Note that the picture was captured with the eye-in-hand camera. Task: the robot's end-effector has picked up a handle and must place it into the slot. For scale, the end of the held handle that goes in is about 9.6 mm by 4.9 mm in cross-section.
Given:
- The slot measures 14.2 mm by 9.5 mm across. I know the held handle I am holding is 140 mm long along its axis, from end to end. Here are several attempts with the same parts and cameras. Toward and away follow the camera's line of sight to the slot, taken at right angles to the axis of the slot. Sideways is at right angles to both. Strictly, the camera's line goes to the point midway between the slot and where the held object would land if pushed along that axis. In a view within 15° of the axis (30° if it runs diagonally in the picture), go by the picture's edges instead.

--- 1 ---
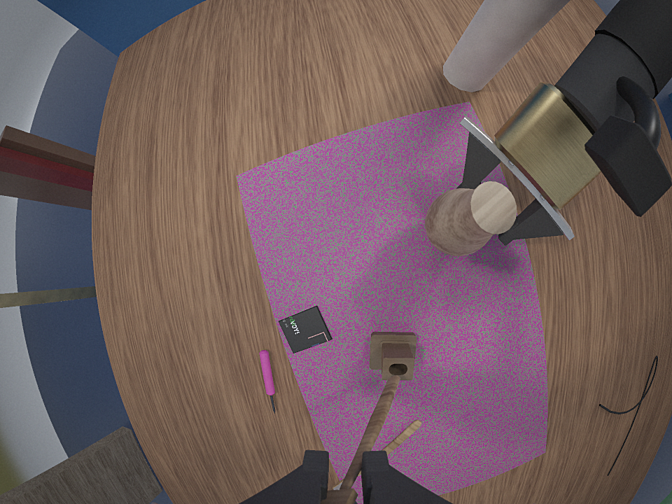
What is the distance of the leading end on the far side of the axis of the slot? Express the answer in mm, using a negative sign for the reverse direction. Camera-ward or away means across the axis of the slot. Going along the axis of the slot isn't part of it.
3.7
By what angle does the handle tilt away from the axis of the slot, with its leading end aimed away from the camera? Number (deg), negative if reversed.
3.1
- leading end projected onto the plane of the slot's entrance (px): (394, 374)
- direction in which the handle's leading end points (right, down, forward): [0.35, 0.03, 0.94]
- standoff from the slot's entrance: 5.3 mm

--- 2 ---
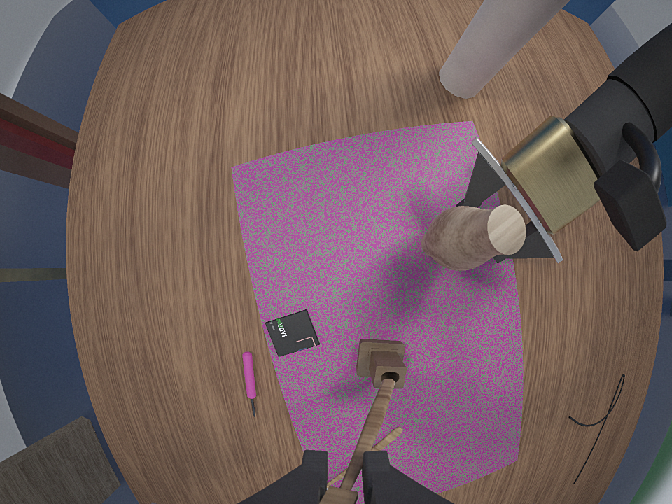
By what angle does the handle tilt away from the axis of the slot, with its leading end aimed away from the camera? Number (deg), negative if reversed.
8.4
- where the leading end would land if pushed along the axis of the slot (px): (388, 378)
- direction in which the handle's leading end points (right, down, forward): [0.31, 0.06, 0.95]
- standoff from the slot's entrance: 4.6 mm

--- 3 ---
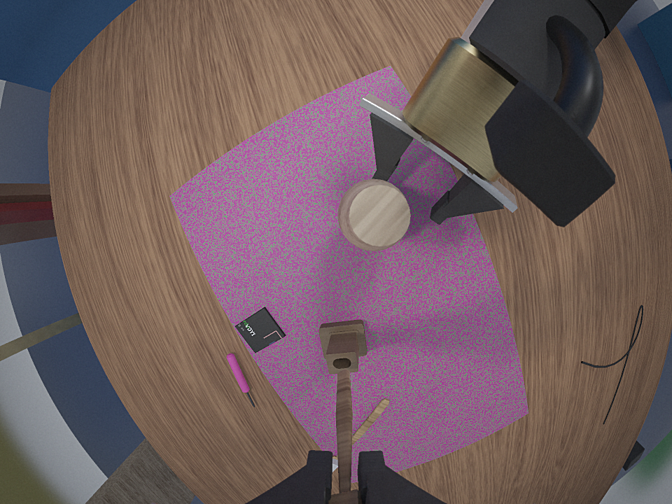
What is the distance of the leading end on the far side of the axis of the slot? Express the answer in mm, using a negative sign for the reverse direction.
0.3
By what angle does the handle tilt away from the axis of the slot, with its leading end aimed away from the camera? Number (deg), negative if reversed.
8.3
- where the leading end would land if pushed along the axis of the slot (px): (344, 364)
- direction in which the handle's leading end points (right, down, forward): [0.02, 0.00, 1.00]
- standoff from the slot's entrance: 11.1 mm

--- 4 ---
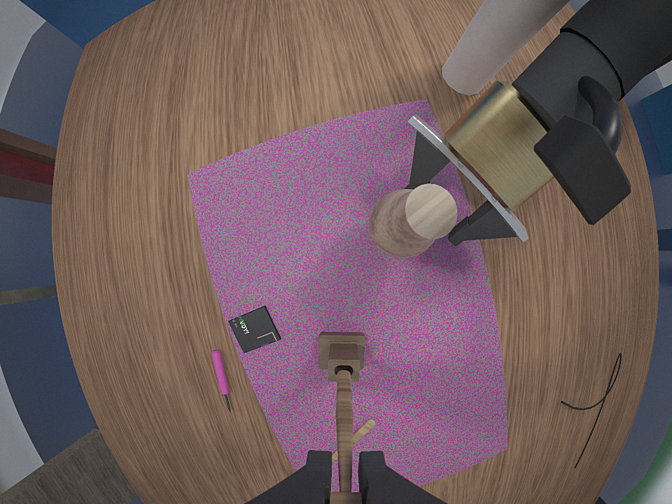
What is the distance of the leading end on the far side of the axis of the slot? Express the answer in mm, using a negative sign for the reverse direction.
0.0
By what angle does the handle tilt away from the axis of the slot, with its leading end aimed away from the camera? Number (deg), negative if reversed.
0.0
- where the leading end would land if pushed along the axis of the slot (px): (343, 370)
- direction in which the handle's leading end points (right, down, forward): [0.02, 0.00, 1.00]
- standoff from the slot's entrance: 1.7 mm

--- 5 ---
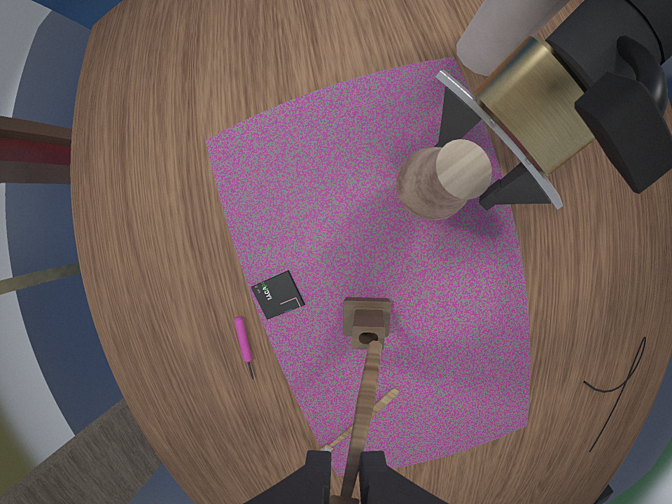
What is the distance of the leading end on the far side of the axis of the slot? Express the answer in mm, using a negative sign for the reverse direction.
0.4
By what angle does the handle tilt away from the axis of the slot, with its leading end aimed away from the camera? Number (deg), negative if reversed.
-7.3
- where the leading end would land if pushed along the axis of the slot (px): (375, 338)
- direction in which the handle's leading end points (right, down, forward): [0.21, -0.26, 0.94]
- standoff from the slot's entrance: 6.0 mm
